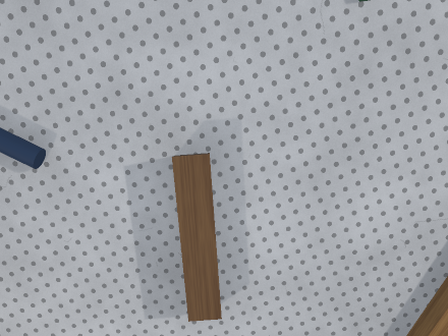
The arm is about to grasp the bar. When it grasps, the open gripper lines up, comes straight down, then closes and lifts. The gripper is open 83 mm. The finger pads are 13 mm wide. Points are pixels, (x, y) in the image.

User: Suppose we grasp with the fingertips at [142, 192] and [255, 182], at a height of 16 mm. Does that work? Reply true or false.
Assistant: true
